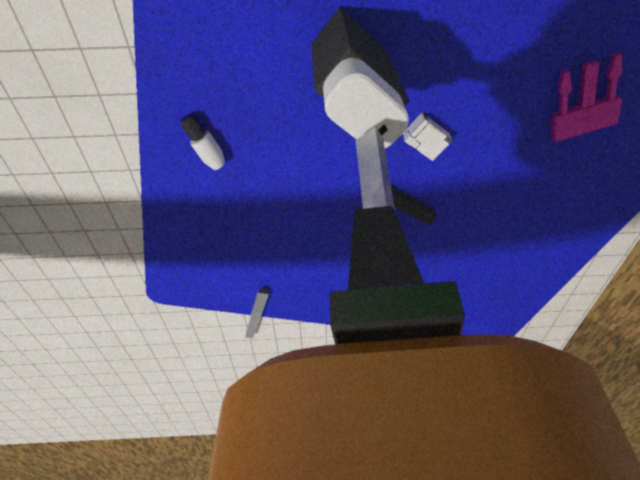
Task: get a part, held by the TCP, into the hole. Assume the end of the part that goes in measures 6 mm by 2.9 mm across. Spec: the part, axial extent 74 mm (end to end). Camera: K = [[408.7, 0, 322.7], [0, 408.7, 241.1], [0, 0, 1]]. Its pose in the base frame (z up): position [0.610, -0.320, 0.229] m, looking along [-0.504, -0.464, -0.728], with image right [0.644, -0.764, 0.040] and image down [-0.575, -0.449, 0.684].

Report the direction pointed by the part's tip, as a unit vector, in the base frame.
[0.07, 0.00, -1.00]
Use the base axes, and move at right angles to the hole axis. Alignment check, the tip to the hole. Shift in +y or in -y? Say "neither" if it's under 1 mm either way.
-y
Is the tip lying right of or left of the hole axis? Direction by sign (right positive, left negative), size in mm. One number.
-4.9
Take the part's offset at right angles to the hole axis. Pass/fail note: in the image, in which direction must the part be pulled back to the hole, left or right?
Right
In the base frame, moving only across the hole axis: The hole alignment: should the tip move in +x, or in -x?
+x
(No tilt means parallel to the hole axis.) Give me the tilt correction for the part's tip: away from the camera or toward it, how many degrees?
Away from the camera, 2°
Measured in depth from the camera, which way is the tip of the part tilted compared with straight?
Toward the camera
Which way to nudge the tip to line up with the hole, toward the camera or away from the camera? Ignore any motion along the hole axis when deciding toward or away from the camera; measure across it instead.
Away
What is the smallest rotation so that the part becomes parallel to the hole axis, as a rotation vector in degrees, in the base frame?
[0, 4, 0]
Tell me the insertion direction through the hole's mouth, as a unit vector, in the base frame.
[0.00, 0.00, -1.00]
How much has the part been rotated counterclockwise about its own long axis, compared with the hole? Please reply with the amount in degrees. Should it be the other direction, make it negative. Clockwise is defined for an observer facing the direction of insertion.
-11
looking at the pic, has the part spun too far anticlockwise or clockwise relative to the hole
clockwise
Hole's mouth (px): (381, 131)
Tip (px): (368, 131)
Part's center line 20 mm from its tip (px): (372, 161)
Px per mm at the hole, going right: 2.5
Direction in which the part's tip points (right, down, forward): [0.01, -0.72, 0.69]
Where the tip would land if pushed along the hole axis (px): (367, 128)
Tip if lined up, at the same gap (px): (382, 135)
